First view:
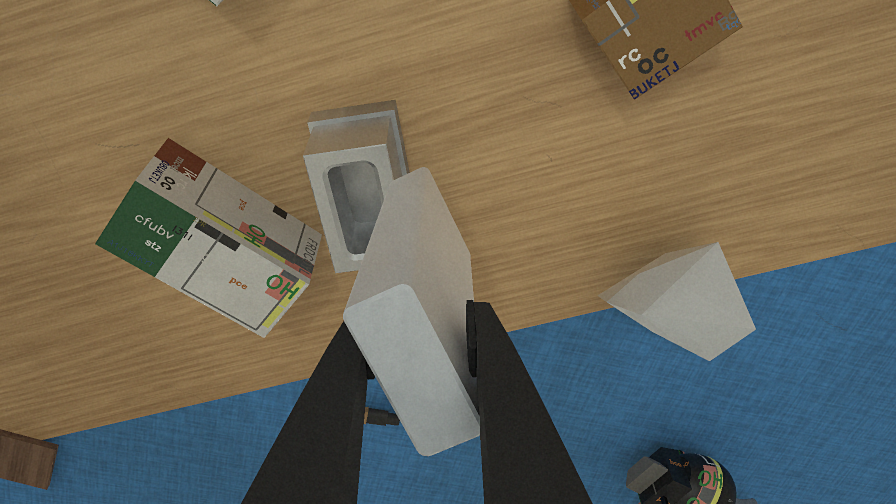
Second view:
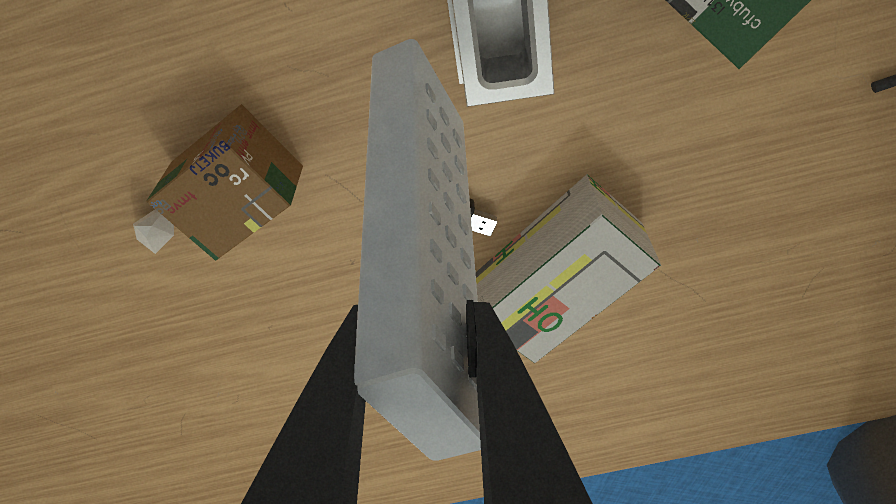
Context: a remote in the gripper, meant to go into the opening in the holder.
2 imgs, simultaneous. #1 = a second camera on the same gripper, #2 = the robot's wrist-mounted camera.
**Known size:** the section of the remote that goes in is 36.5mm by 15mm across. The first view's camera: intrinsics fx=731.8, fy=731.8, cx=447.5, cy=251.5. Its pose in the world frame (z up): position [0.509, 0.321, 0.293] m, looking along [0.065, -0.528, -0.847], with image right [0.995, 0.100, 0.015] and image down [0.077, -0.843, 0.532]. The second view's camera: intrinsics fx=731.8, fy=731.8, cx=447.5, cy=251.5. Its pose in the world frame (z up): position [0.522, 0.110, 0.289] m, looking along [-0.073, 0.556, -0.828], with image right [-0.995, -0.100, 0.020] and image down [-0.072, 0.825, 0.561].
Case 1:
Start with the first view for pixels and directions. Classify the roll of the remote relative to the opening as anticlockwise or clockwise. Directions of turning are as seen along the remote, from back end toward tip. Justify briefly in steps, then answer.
Across its tip, its midline runs from (412, 228) to (448, 212)
Matched to the opening, that would run from (411, 223) to (449, 217)
So it's rolled about 17° anticlockwise
Final answer: anticlockwise
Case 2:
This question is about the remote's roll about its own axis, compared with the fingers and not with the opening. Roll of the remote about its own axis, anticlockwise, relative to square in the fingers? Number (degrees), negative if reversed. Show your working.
Across its tip, its midline runs from (412, 228) to (448, 212)
Square in the fingers, that would run from (410, 220) to (449, 220)
So it's rolled about 25° anticlockwise
Final answer: 25
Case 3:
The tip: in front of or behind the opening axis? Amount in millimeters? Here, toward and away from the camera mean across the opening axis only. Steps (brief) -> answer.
The first view: tip at (430, 220), opening at (359, 212)
The second view: tip at (419, 91), opening at (502, 27)
Let g be the gap along the axis, d the offset away from the first view's camera, and s the offset to the right in the first view
s ≈ 25.9 mm
In the first view it looks -1.7 mm out along the axis: 0.49 g + 0.87 d - 0.08 s = -1.7
In the second view it looks 11.0 mm out along the axis: 0.31 g - 0.87 d - 0.39 s = 11.0
Solving: g = 26.8 mm, d = -14.7 mm
Final answer: 14.7 mm in front
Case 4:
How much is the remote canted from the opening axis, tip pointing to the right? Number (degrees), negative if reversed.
3
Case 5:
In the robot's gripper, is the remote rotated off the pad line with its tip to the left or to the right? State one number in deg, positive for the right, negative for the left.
1
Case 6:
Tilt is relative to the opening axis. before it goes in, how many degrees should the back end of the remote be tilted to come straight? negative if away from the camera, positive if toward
-14°
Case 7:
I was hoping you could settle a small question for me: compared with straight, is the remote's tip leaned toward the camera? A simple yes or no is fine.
No
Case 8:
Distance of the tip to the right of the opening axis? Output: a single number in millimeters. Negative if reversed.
25.9
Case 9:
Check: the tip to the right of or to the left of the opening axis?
right
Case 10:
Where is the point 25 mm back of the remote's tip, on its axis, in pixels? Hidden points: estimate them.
(428, 242)
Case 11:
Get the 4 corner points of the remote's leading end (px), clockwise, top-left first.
(390, 184), (425, 167), (469, 256), (434, 271)
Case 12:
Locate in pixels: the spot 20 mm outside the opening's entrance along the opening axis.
(354, 239)
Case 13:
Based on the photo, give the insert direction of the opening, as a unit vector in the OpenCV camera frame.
[-0.01, -0.53, 0.85]
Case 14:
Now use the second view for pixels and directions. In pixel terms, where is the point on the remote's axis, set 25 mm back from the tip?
(420, 143)
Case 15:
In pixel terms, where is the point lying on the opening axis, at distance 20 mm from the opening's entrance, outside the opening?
(508, 46)
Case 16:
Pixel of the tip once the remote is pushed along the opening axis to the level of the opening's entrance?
(420, 61)
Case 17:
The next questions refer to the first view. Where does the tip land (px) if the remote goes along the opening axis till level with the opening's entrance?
(430, 185)
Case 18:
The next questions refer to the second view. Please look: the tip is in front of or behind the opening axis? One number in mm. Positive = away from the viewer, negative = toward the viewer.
8.3
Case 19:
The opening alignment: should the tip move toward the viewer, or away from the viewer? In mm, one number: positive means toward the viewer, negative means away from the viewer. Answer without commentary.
8.3
